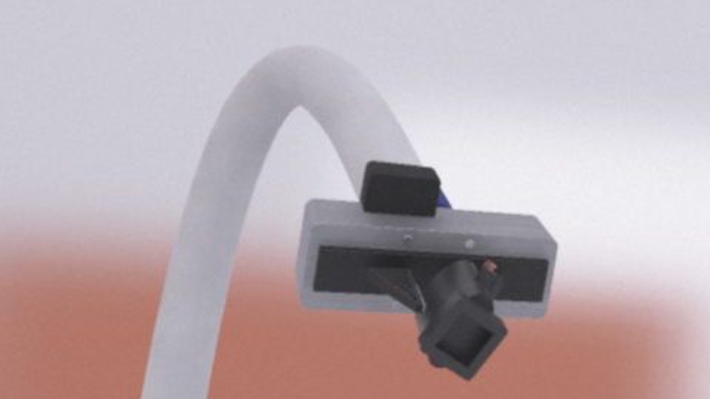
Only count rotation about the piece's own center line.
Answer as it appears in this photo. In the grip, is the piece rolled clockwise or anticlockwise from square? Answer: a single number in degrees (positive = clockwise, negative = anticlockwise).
30.0
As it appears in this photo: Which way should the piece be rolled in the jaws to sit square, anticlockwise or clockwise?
Anticlockwise
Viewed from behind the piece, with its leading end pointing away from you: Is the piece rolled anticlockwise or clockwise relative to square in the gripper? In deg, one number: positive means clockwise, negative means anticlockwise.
-30.0
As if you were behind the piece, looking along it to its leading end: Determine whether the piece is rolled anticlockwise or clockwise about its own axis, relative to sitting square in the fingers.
Anticlockwise
